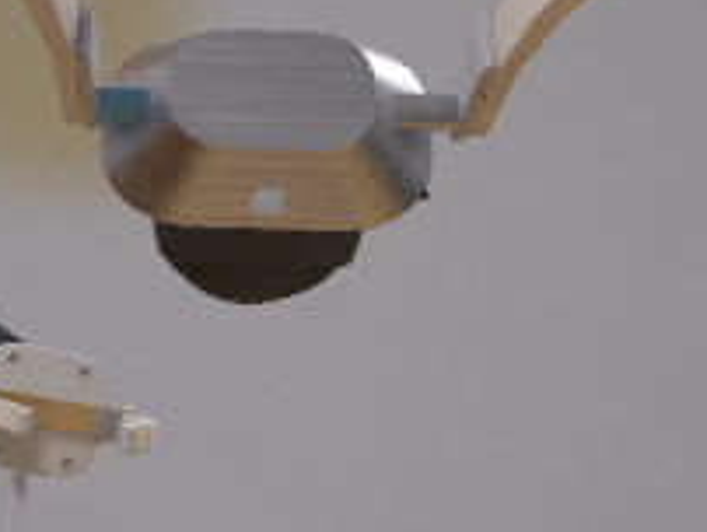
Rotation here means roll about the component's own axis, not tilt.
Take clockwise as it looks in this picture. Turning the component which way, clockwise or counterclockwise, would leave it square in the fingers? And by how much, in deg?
0 deg
